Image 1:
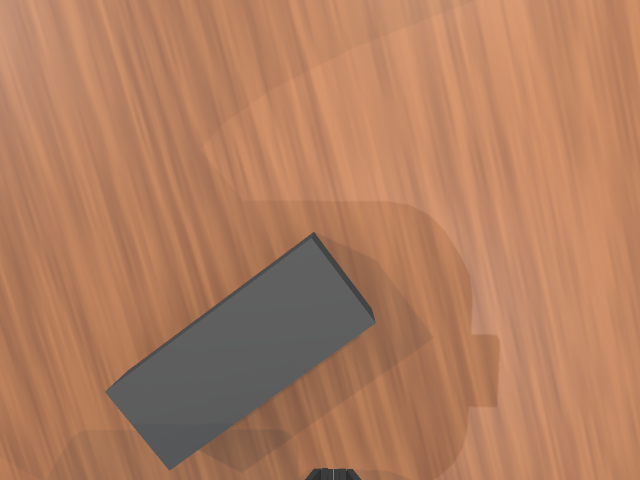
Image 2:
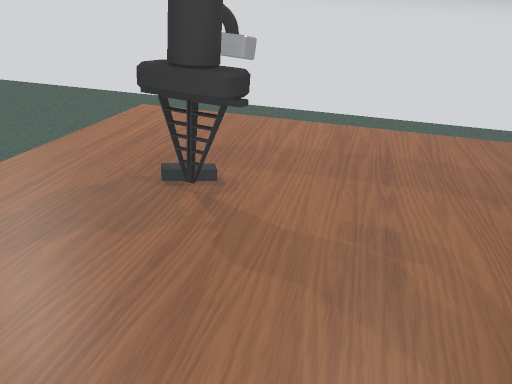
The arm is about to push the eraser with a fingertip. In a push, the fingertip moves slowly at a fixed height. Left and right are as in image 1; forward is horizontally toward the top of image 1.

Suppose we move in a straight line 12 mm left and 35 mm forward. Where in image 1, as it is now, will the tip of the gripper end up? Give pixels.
[281, 331]

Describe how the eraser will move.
It slides, and turns counterclockwise by about 25° (seen from above).
